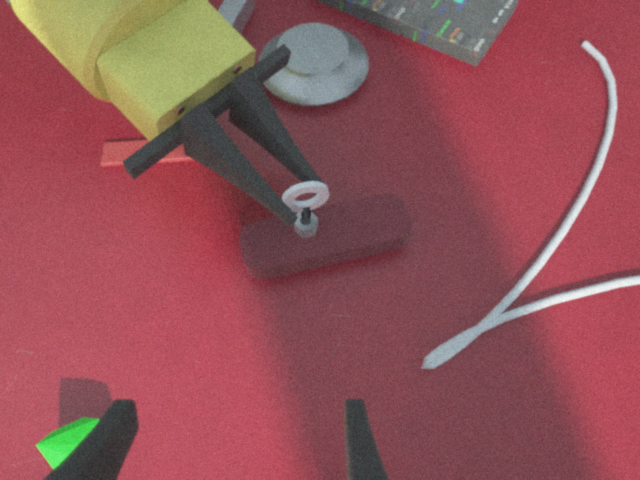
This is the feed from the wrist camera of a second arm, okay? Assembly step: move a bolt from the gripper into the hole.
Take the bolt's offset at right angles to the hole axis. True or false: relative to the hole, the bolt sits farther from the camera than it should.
True
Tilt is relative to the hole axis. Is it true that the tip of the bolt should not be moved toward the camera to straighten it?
No
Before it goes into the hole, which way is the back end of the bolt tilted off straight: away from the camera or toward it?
The back end is tilted 3° toward the camera.
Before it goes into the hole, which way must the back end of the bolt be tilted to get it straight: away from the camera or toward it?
The back end must be tilted 3° away from the camera.
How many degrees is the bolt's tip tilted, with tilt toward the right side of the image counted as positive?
-2°
